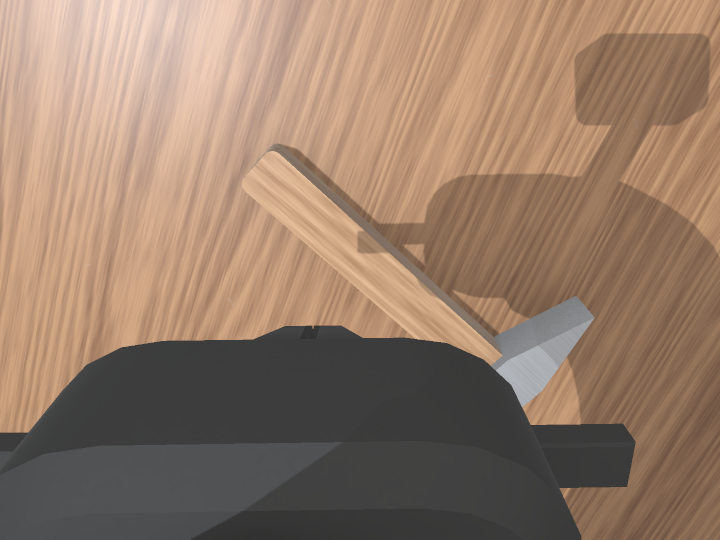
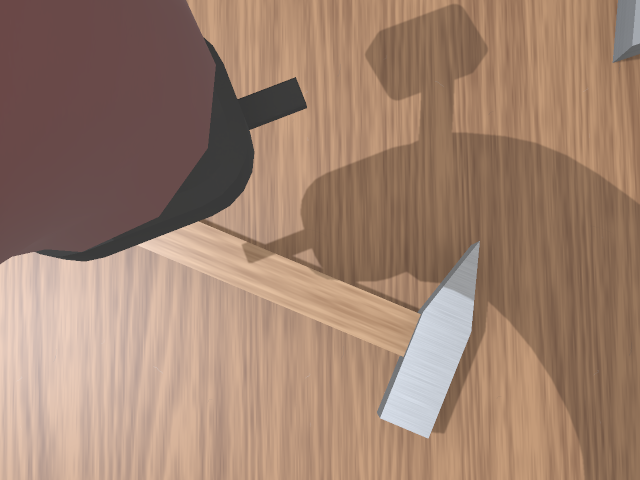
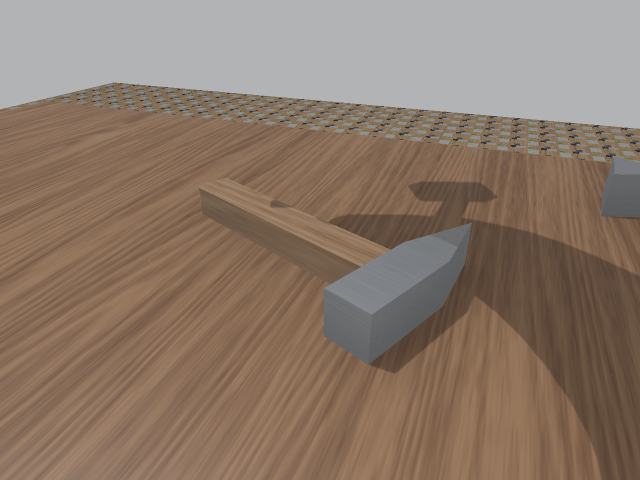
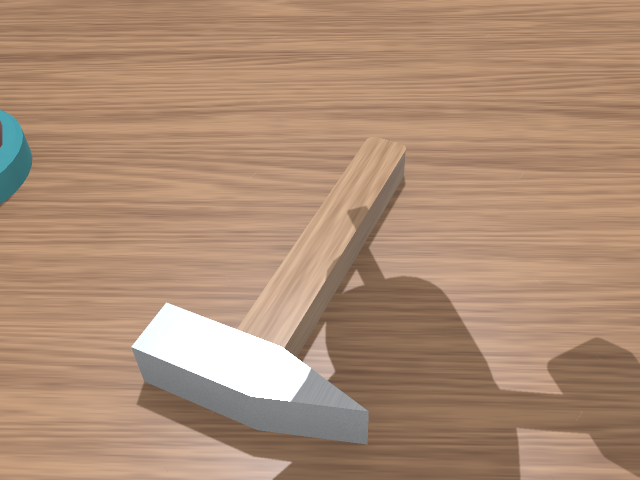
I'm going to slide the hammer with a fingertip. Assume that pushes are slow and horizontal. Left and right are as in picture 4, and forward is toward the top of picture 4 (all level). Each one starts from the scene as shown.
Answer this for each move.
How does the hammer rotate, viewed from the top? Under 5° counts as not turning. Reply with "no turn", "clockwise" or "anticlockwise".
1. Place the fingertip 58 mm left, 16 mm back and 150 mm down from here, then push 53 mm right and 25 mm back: clockwise
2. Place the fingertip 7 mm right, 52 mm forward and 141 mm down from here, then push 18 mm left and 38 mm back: no turn
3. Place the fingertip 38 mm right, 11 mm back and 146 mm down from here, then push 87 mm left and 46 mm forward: anticlockwise
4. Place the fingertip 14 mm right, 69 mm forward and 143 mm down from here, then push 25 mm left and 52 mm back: no turn
